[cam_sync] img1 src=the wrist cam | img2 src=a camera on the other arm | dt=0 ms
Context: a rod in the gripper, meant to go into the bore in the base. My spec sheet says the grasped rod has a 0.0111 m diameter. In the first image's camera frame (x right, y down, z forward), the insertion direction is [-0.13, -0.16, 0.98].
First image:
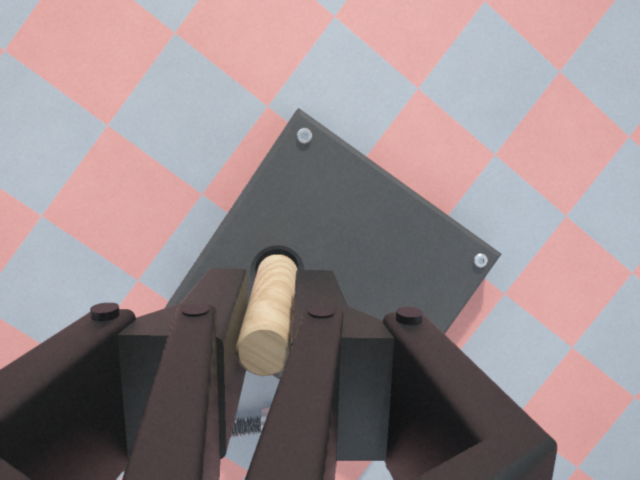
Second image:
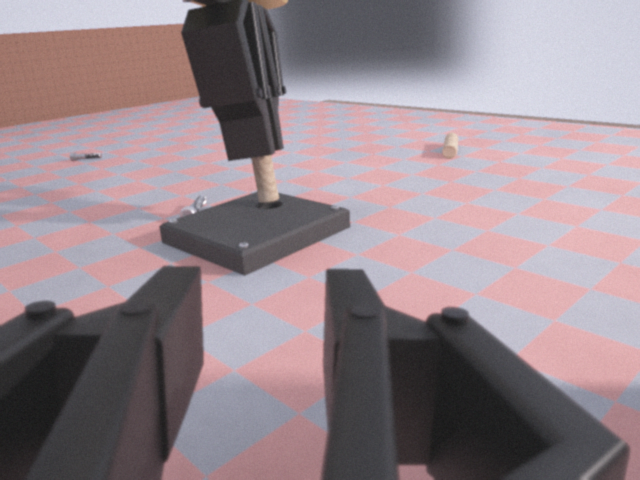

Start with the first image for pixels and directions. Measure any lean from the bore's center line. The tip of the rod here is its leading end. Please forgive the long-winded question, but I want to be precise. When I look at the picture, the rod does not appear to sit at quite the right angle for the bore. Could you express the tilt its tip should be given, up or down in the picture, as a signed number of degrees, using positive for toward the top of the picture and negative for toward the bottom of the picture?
-6°
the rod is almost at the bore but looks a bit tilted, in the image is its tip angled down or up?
its tip is angled up.
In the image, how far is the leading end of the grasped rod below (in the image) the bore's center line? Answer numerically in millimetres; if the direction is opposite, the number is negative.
-0.2
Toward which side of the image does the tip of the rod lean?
Right
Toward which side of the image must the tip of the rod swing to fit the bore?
Left
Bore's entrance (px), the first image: (277, 271)
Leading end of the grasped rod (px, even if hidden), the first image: (277, 273)
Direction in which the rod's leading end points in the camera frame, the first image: [-0.03, -0.28, 0.96]
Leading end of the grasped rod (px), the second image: (269, 200)
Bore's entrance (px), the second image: (269, 204)
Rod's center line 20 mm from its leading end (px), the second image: (262, 165)
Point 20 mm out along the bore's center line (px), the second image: (265, 169)
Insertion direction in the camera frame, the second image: [0.06, 0.93, 0.37]
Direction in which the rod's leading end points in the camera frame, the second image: [0.15, 0.95, 0.26]
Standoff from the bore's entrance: 2.4 mm
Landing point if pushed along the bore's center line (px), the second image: (269, 204)
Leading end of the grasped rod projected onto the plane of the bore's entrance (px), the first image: (277, 271)
